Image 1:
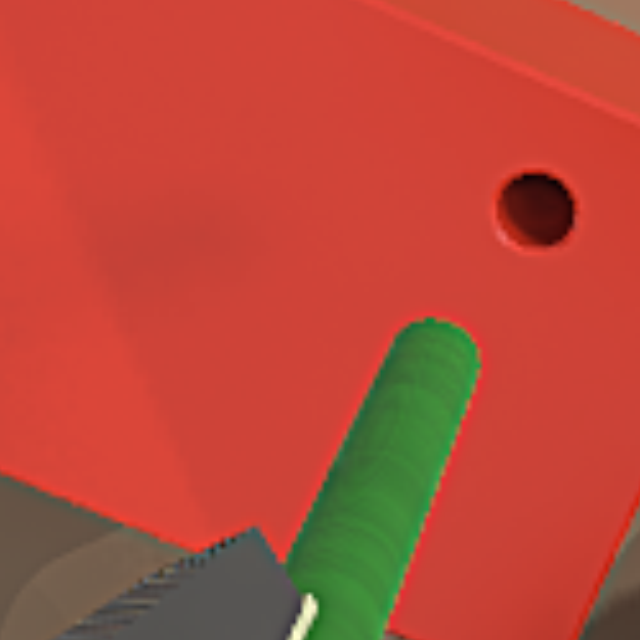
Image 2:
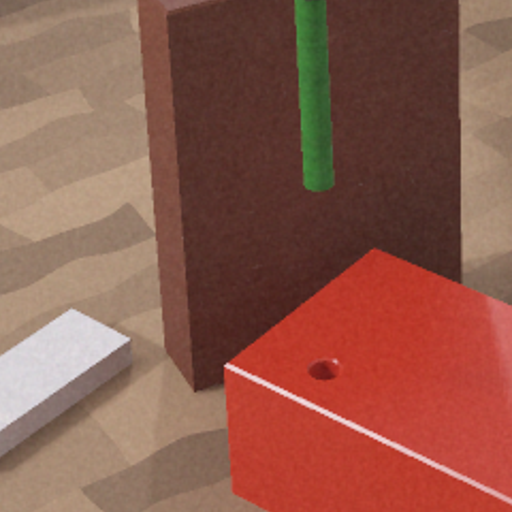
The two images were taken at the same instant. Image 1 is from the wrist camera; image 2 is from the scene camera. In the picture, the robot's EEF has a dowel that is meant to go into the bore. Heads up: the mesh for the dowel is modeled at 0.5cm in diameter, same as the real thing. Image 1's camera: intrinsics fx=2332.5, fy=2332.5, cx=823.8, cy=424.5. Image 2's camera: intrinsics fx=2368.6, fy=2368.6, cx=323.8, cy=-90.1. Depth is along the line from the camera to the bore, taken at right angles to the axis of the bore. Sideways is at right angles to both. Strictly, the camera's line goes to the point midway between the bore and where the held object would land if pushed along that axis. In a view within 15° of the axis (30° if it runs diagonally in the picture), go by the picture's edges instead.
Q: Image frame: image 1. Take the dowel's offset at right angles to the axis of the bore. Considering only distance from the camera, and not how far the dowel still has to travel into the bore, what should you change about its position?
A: Move it farther from the camera

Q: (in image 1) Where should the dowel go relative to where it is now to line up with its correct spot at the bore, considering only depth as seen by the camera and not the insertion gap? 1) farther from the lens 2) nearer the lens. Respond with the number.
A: 1

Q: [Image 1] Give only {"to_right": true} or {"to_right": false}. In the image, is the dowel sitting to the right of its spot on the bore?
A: {"to_right": false}

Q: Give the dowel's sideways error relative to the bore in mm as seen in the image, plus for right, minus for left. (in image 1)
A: -1 mm

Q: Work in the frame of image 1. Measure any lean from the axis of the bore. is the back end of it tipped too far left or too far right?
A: right

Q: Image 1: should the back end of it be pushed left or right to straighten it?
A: left

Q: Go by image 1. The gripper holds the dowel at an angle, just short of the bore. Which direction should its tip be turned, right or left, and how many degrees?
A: Right, 2 degrees
